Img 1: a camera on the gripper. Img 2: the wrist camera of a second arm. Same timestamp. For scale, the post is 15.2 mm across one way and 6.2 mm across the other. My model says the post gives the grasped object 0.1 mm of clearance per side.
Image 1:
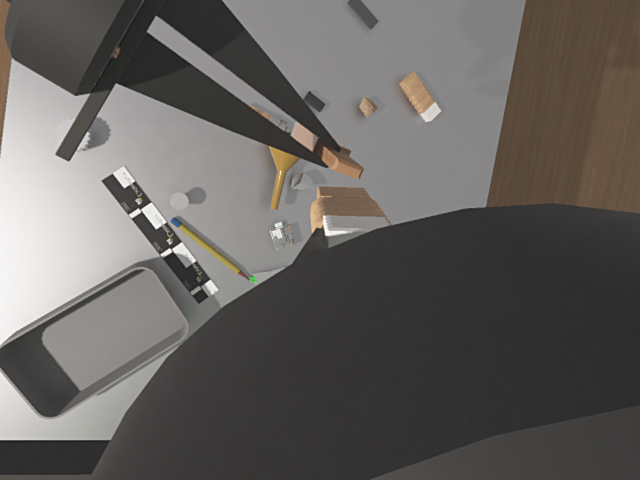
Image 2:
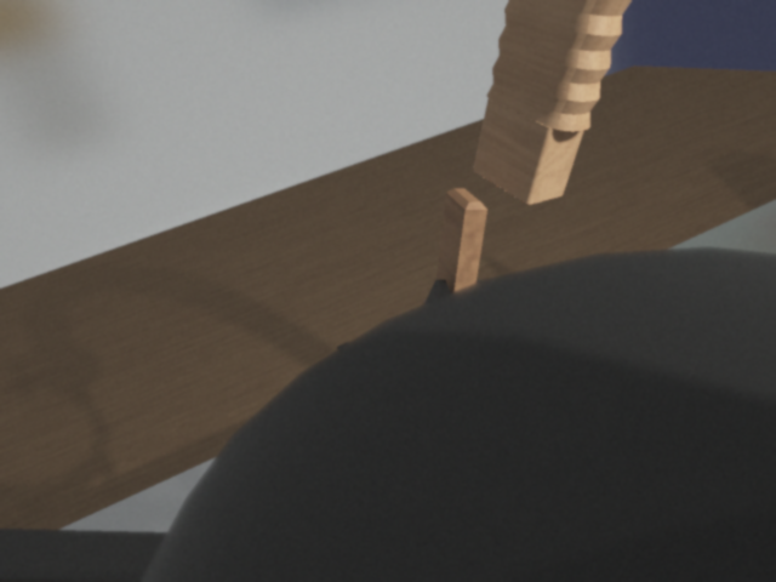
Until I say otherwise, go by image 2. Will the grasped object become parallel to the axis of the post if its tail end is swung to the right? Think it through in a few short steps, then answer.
Leading end at (516, 183)
30 mm back along its center line: (545, 72)
If it were straight, that would be at (536, 68)
The difference has a component of 8.7 px to the right
At about 4.09 px/mm, that's 8.7 / 4.09 = 2.1 mm
Its tail end leans asin(2.1 / 30) = 4° that way, so its leading end points to the left
Answer: No
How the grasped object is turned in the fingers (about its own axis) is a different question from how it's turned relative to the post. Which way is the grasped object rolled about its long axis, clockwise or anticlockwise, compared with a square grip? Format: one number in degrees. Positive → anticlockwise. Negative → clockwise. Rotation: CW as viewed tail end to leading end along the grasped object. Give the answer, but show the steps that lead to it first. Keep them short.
Across its leading end, its midline runs from (489, 166) to (546, 200)
Square in the fingers, that would run from (489, 166) to (546, 200)
So it's rolled about 0°
Answer: 0
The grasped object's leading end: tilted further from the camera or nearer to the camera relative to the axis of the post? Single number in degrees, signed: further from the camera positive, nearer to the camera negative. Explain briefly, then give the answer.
If it were straight, the grasped object would be seen about 75° from end-on
It's seen about 67° from end-on
Its tail end leans 75 - 67 = 8° nearer to the camera, so its leading end points further from the camera
Answer: 8
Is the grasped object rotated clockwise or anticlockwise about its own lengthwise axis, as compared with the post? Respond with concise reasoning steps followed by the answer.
Across its leading end, its midline runs from (489, 166) to (546, 200)
Matched to the post, that would run from (500, 165) to (533, 202)
So it's rolled about 20° anticlockwise
Answer: Anticlockwise
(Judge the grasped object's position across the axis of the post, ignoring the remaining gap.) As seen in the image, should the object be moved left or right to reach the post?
Left
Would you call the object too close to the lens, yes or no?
No
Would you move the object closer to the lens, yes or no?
Yes
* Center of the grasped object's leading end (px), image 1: (340, 201)
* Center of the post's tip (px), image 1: (348, 169)
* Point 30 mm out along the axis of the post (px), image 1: (367, 186)
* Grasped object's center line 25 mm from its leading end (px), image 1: (345, 215)
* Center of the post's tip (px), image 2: (466, 195)
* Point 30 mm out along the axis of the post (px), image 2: (482, 78)
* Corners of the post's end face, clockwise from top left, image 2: (453, 188), (464, 188), (480, 201), (469, 202)
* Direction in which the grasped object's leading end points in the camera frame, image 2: [-0.09, 0.79, 0.60]
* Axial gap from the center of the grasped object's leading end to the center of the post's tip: 2.7 mm
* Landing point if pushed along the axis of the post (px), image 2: (514, 192)
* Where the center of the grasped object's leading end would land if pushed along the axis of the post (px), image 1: (339, 199)
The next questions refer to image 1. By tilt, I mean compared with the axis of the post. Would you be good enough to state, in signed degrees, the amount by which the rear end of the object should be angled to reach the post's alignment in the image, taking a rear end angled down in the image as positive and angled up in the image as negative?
+4°
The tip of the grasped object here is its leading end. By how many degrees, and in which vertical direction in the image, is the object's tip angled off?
4° down
